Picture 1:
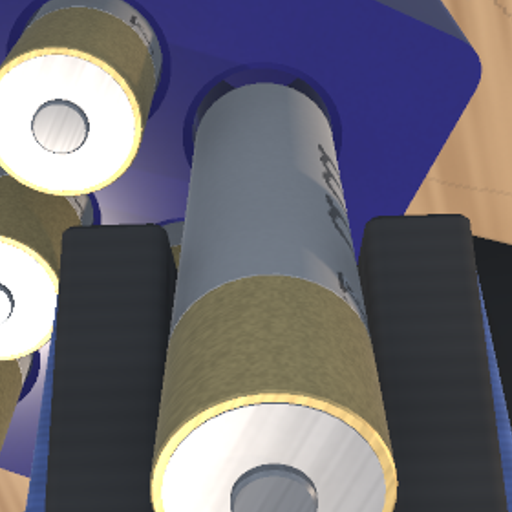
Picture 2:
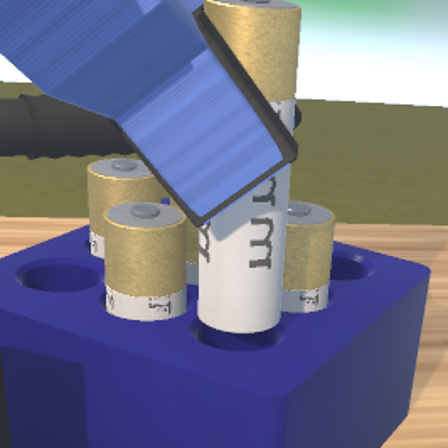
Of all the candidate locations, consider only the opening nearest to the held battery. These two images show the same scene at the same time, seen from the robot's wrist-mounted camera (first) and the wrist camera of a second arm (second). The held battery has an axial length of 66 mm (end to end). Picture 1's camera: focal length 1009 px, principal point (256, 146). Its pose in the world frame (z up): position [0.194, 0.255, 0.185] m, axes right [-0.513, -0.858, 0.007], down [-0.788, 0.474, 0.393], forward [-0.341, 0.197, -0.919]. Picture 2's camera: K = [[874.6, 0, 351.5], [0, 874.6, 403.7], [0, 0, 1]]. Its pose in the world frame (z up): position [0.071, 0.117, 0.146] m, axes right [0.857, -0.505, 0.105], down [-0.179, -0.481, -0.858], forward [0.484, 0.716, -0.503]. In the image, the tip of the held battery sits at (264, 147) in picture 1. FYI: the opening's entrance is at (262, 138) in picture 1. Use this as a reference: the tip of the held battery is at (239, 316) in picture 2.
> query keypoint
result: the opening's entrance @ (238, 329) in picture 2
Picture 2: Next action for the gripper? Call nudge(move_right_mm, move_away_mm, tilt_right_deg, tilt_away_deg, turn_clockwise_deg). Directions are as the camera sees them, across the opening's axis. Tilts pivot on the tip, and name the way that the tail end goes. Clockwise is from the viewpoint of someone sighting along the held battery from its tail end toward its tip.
nudge(-0.1, 0.2, 0, 0, 0)
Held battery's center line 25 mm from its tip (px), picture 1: (266, 236)
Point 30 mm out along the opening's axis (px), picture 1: (265, 244)
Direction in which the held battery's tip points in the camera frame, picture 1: [0.00, -0.39, 0.92]
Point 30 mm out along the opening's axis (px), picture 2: (243, 200)
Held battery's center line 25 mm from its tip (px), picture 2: (244, 208)
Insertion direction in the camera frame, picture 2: [-0.10, 0.86, 0.50]
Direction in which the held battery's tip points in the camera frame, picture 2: [-0.10, 0.86, 0.50]
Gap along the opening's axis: 3.3 mm
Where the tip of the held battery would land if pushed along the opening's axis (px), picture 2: (238, 329)
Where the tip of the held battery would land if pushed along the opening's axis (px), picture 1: (263, 137)
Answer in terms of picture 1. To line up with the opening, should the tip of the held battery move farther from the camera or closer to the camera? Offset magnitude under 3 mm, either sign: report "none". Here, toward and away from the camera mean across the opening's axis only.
none
